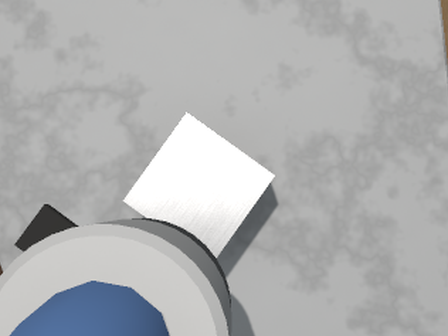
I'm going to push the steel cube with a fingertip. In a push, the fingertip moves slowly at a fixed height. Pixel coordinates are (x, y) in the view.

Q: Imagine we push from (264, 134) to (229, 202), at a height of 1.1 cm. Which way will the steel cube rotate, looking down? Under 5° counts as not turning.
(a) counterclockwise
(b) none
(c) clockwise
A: c
